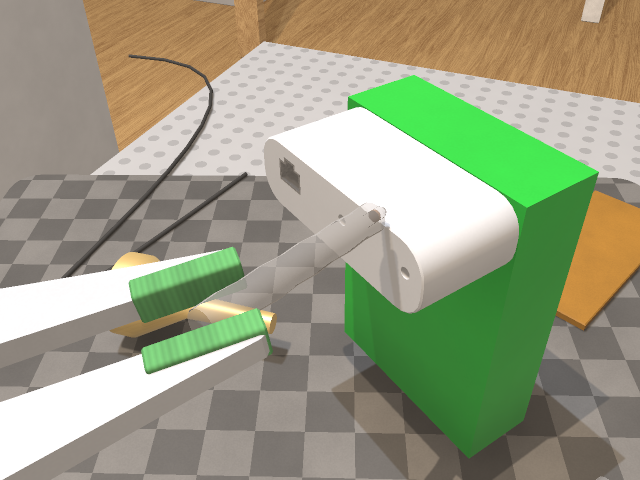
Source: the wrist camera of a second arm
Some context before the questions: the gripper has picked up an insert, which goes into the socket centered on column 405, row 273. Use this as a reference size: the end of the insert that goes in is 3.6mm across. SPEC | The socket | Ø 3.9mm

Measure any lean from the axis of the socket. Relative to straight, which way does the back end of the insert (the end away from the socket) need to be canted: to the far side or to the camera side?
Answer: Far side
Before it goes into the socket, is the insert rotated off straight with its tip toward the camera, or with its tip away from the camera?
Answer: It's rotated with its tip away from the camera.
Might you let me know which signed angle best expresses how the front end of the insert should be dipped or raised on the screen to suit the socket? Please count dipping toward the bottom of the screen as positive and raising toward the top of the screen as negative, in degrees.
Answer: +7°
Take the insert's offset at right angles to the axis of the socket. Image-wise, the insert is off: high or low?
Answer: High
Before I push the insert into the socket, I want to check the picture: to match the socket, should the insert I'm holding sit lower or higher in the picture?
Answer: lower
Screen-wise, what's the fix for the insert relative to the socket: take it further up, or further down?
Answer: Take it further down on the screen.
